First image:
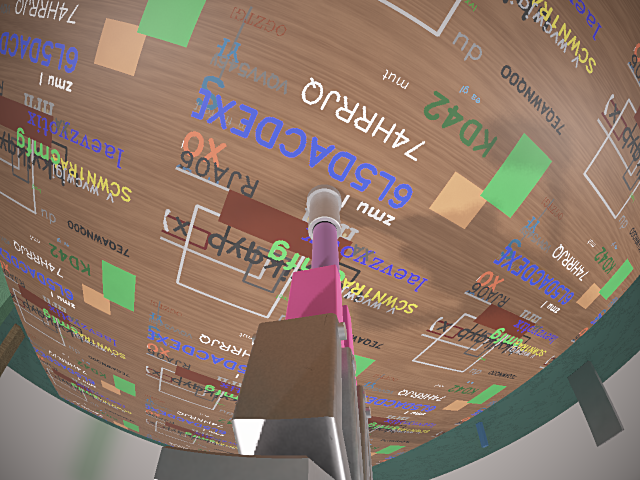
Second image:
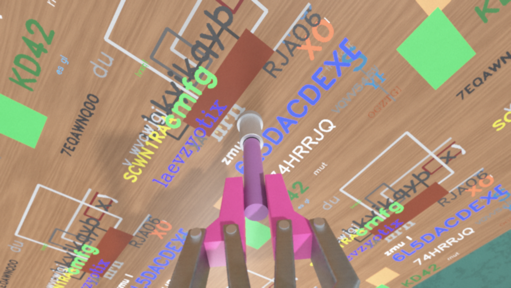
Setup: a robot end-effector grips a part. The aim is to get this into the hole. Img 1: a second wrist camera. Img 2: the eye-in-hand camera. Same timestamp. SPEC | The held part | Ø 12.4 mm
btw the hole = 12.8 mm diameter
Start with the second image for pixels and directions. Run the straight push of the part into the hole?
Yes. It's lined up and straight, so guide it straight in.
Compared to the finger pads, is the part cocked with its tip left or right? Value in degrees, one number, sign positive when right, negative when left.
0
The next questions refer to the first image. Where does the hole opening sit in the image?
[324, 231]
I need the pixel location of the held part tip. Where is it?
[324, 232]
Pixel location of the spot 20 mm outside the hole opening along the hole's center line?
[324, 254]
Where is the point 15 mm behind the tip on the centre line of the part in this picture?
[325, 249]
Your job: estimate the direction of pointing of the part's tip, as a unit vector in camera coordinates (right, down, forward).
[0.01, -0.57, 0.82]
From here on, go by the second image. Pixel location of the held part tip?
[251, 145]
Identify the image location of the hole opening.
[251, 144]
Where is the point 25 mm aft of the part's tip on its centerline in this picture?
[253, 165]
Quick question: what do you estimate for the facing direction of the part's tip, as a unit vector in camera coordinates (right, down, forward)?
[-0.05, -0.52, 0.86]
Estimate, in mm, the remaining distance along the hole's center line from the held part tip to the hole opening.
1.1 mm
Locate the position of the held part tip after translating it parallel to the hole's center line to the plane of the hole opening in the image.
[251, 144]
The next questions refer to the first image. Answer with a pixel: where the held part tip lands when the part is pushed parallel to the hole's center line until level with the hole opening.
[324, 231]
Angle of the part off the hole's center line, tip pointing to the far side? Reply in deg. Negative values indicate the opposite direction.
0
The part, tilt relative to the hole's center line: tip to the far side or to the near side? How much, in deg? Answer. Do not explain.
0°
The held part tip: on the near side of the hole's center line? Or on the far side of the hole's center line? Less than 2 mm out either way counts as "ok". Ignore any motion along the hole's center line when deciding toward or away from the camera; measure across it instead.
ok
